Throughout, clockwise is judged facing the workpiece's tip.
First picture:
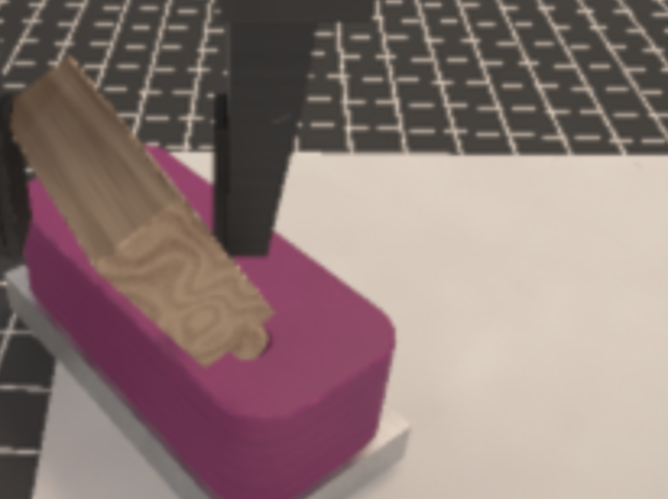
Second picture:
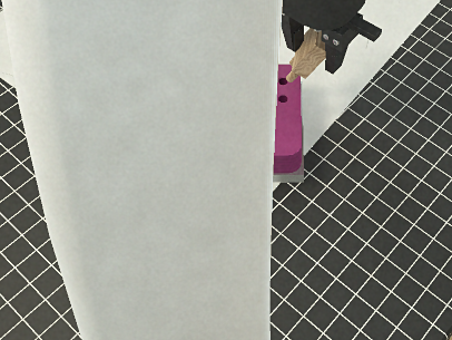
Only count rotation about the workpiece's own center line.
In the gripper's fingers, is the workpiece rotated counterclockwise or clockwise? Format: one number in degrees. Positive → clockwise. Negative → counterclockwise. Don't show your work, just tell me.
+32
